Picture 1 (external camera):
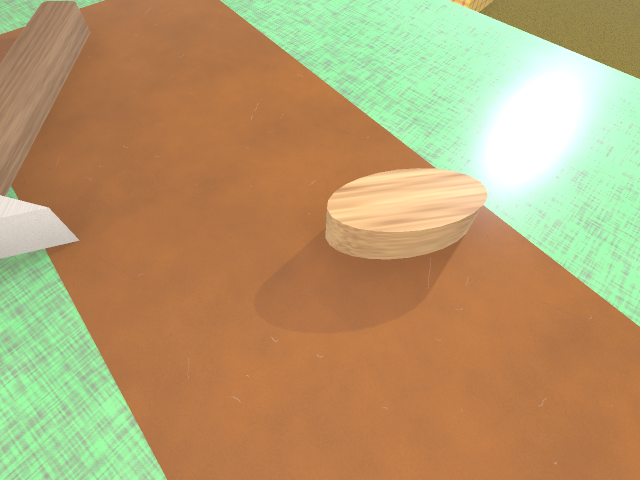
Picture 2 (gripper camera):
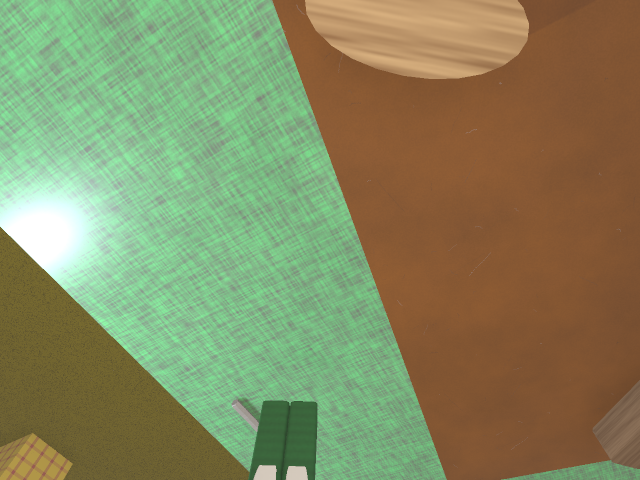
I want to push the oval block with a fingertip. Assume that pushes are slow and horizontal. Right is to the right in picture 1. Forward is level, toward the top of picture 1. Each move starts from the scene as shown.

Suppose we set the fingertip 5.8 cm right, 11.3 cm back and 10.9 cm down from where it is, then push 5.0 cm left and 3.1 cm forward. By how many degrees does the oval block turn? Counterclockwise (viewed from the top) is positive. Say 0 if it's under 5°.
28

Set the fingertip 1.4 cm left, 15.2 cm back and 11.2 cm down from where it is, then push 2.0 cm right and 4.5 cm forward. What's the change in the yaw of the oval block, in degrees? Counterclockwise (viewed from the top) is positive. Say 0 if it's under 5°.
22

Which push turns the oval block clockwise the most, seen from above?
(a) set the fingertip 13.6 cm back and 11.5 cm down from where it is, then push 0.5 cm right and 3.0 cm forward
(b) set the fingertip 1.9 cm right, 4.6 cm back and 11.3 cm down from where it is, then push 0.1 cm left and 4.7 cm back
(b)
